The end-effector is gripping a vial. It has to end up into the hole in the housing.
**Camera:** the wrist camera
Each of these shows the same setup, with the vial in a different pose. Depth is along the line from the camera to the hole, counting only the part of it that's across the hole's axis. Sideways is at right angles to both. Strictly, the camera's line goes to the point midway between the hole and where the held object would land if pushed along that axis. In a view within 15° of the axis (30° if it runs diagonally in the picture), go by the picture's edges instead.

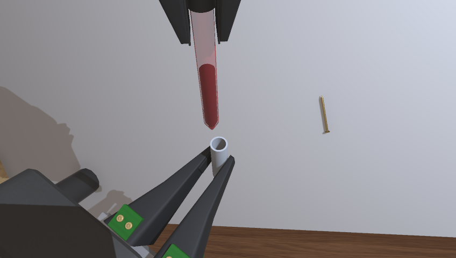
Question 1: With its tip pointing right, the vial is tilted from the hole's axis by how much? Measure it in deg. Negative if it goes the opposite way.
0

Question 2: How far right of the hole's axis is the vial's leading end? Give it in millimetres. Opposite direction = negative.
-4

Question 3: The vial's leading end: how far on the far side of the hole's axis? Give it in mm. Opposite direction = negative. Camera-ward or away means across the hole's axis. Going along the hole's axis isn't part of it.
-1
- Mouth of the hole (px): (218, 143)
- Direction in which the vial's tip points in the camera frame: [0.00, 0.57, 0.82]

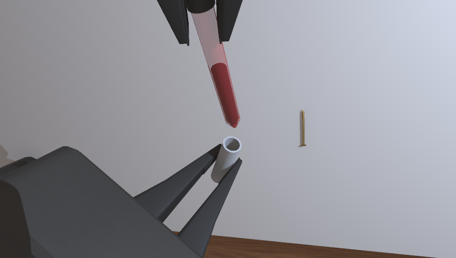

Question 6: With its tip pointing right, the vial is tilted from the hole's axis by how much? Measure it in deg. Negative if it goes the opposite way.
21

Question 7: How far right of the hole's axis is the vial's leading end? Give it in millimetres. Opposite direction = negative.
-3

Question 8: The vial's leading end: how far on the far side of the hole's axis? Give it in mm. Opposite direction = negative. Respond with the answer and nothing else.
7
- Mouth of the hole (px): (232, 144)
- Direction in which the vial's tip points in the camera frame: [0.17, 0.55, 0.81]

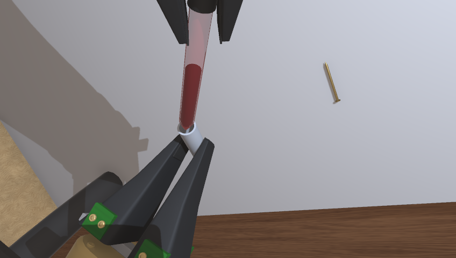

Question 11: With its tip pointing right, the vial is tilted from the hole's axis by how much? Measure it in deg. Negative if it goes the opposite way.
-20

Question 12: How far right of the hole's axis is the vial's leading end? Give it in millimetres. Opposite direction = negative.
-1

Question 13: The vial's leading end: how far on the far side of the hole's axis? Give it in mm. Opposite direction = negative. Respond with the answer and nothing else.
-2
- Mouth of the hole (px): (186, 126)
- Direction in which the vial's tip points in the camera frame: [-0.20, 0.57, 0.80]
